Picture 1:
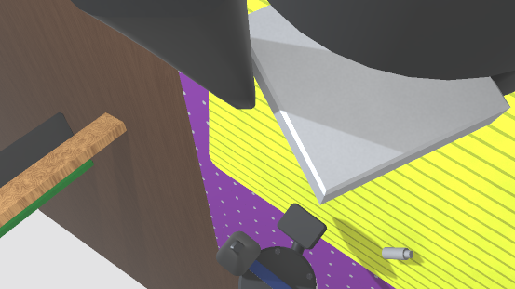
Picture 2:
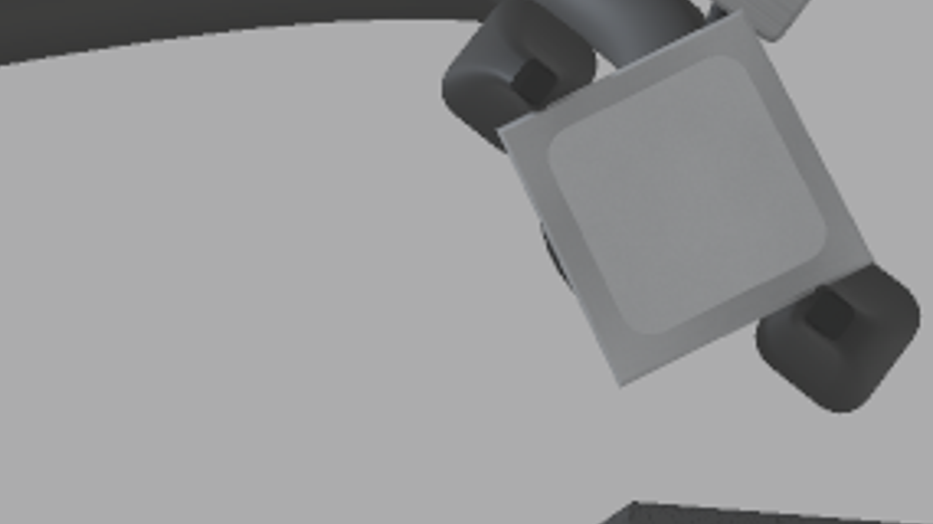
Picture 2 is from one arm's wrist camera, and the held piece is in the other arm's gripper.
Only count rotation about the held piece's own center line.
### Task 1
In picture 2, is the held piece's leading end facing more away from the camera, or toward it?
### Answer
Toward
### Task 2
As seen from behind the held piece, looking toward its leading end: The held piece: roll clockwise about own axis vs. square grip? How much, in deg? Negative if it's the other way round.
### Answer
-26
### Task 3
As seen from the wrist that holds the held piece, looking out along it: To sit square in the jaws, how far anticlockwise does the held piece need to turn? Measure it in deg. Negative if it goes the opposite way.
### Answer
-26
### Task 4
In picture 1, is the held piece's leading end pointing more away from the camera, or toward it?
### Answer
Away
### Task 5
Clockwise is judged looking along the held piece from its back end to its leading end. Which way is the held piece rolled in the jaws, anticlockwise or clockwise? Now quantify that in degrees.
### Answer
26° anticlockwise
